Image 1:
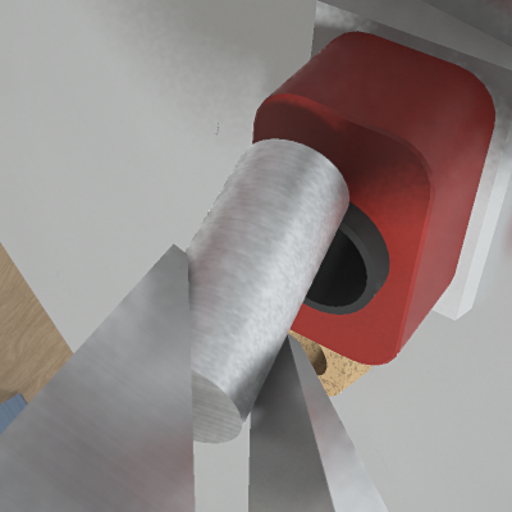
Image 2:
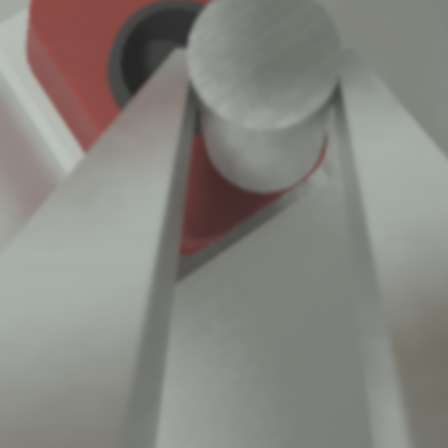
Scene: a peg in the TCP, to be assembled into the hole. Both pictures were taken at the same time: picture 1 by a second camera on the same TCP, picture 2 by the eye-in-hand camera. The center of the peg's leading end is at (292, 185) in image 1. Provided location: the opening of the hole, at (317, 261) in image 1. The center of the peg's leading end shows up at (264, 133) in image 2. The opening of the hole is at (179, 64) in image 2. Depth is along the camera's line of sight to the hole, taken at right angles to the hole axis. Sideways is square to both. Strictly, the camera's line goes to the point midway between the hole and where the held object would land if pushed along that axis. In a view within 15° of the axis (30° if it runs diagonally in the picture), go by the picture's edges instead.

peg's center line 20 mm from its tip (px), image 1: (249, 266)
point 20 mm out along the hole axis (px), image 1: (260, 324)
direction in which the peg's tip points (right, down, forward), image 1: [0.39, -0.73, 0.56]
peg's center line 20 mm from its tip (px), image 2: (264, 105)
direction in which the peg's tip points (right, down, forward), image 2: [0.00, 0.28, 0.96]
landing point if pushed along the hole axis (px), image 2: (259, 138)
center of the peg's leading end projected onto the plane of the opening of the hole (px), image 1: (304, 173)
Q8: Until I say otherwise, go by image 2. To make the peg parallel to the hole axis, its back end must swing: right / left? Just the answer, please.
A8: right
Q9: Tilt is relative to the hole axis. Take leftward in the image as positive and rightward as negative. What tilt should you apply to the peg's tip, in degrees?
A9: 12.9°
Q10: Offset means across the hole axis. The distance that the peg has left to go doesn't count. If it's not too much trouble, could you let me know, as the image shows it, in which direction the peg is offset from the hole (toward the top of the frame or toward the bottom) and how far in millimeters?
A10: Toward the bottom of the frame, 13 mm
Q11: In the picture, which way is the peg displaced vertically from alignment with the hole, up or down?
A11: Down
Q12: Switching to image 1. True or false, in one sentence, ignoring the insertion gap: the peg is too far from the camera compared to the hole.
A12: False, it is not too far from the camera.
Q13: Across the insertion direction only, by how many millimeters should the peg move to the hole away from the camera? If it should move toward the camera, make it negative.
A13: +15 mm
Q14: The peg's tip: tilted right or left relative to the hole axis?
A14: left
